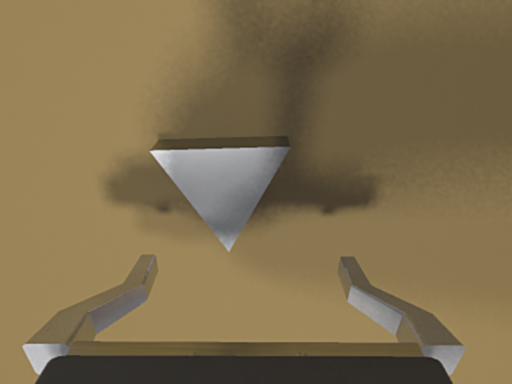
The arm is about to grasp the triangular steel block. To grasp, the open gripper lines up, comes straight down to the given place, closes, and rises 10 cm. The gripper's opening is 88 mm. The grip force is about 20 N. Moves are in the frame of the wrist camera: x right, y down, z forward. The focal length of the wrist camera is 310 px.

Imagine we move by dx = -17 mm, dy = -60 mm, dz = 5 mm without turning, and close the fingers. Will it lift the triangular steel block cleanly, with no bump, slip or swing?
Yes.

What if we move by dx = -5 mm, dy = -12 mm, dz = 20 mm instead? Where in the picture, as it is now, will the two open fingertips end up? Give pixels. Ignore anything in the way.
(160, 232) and (320, 234)

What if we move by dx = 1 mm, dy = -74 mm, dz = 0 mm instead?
(159, 109) and (340, 112)

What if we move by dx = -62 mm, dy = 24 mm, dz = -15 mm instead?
(3, 326) and (206, 327)
